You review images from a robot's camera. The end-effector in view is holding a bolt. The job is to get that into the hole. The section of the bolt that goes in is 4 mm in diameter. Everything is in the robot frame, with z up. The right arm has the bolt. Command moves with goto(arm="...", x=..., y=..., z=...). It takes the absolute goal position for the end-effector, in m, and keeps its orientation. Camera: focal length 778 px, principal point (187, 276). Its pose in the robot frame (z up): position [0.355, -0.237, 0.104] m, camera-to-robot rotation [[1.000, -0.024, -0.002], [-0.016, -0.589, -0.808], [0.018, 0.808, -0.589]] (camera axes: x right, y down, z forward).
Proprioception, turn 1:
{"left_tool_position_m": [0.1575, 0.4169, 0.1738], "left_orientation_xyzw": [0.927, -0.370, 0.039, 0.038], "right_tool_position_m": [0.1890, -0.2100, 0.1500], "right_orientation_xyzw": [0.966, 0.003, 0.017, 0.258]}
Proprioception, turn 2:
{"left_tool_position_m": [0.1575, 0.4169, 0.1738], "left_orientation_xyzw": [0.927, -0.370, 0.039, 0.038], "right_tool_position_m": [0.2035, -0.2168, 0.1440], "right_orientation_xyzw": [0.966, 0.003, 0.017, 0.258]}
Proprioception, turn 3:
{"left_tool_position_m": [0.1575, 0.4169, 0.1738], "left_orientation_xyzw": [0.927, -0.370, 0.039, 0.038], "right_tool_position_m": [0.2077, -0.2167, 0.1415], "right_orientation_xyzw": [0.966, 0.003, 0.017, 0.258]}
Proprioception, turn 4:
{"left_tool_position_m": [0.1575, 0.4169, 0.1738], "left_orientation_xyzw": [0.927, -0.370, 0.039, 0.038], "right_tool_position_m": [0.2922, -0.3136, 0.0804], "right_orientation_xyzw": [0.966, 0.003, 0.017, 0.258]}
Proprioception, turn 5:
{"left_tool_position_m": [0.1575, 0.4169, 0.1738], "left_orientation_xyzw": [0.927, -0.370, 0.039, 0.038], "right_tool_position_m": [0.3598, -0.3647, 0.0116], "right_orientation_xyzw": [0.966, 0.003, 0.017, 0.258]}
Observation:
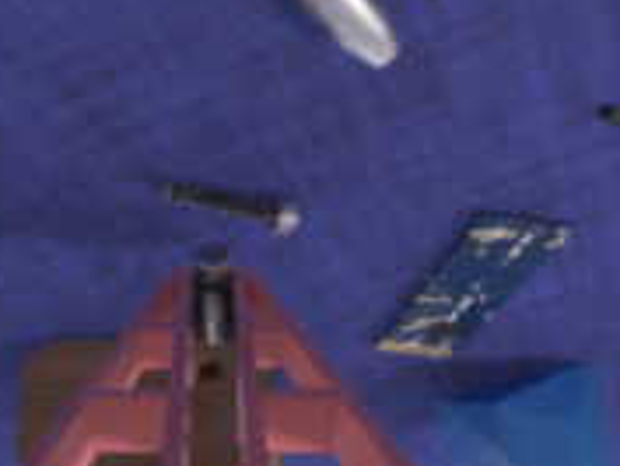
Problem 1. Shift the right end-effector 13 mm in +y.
goto(arm="right", x=0.3598, y=-0.3517, z=0.0116)

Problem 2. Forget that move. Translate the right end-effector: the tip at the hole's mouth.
goto(arm="right", x=0.3595, y=-0.3863, z=0.0070)
